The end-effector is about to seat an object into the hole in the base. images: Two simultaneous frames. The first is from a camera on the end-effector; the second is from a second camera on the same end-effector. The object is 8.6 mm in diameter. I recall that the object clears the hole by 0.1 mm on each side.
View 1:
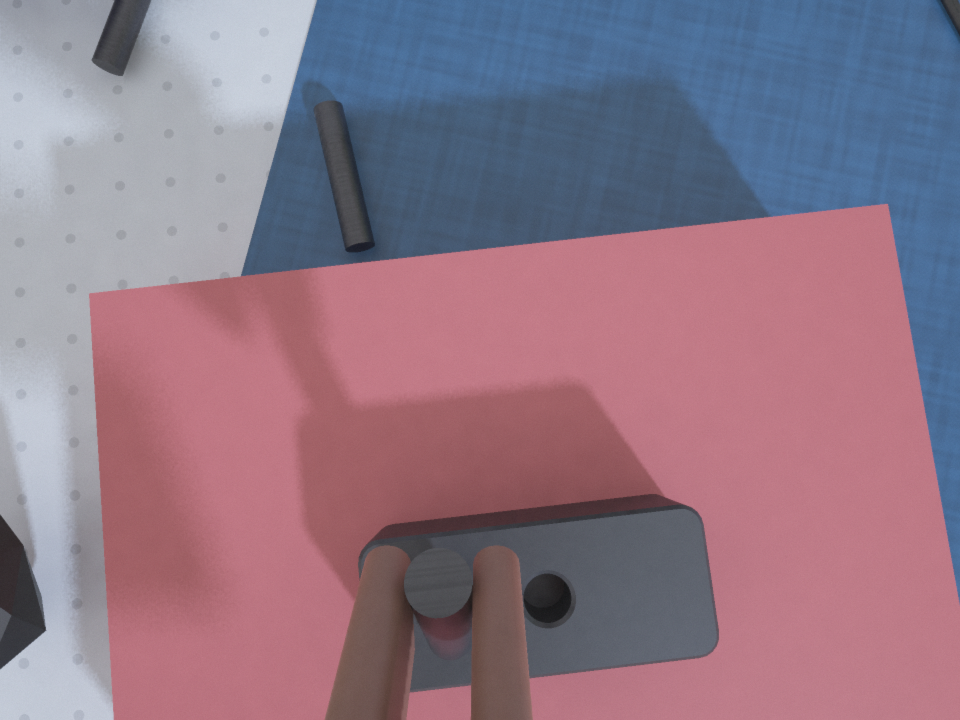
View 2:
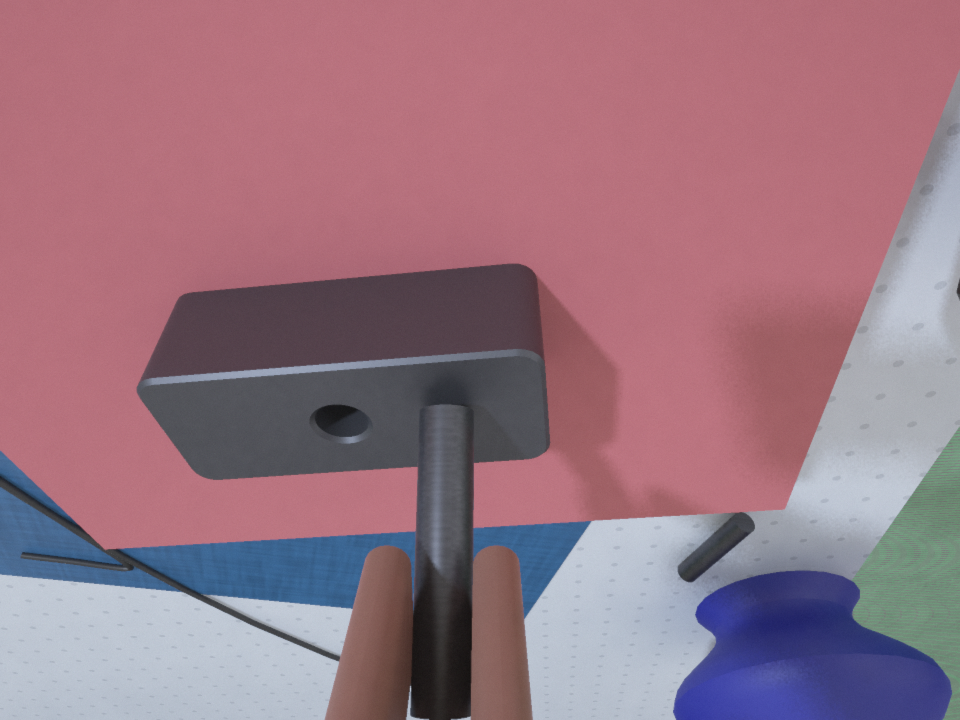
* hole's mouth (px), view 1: (547,599)
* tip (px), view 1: (450,634)
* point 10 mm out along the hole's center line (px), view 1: (553,614)
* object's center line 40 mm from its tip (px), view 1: (439,586)
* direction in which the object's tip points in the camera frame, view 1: [0.00, 0.50, 0.86]
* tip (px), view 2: (446,411)
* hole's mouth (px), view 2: (341,424)
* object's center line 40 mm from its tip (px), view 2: (442,692)
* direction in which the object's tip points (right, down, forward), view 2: [0.00, -0.94, 0.33]
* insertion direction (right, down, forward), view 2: [0.00, -0.72, 0.69]
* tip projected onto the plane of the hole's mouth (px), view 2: (447,402)
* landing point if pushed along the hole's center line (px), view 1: (451,631)
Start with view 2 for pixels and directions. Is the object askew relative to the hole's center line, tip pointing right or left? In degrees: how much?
left, 4 degrees
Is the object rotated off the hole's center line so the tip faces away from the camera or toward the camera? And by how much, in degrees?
toward, 24 degrees
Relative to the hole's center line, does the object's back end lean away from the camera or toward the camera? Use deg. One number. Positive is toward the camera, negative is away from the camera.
-24
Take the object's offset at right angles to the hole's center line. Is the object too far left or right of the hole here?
right
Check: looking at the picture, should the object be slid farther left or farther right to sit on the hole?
Farther left
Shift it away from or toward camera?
Away
